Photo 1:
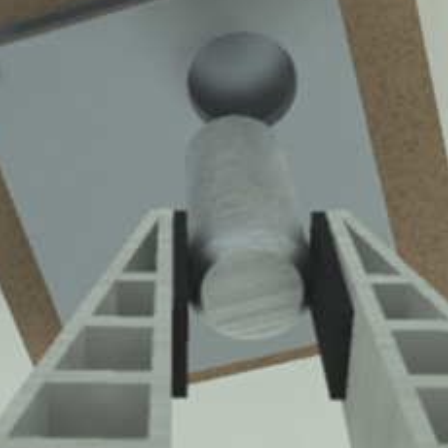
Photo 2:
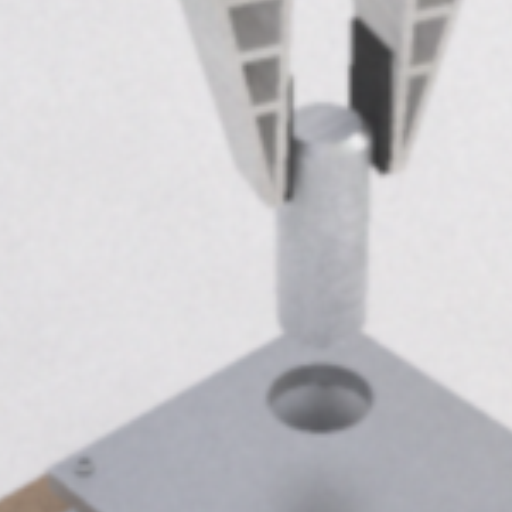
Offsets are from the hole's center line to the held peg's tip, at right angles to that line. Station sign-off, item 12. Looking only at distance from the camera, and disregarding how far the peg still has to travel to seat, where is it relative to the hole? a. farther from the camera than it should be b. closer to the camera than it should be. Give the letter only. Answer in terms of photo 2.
b
